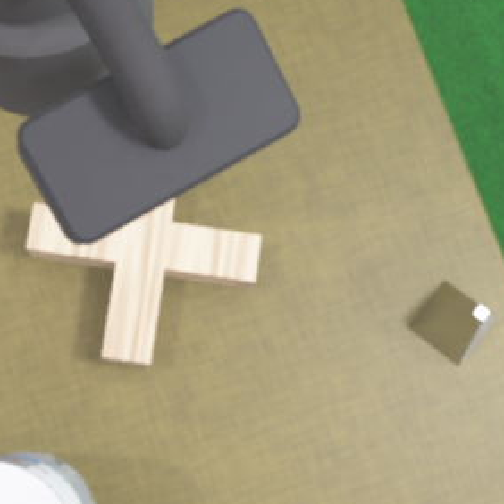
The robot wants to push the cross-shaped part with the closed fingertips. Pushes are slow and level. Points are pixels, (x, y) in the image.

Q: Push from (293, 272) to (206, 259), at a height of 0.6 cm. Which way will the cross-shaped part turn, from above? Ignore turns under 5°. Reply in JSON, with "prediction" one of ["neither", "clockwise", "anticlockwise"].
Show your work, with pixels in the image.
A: In the image, it goes mostly left.
The center of mass is at (144, 246).
The push's line passes through the center of mass.
Pushing left, through the center of mass, slides it with almost no turn.
Answer: {"prediction": "neither"}
